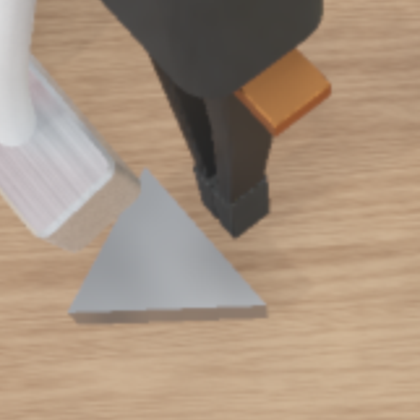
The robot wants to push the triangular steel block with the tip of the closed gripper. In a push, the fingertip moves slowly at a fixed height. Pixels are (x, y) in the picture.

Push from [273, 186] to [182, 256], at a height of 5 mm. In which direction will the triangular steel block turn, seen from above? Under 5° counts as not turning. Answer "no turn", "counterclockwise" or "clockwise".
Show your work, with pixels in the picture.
In the picture, it goes mostly left.
The center of mass is at [162, 267].
The push's line passes through the center of mass.
Pushing left, through the center of mass, slides it with almost no turn.
Answer: no turn
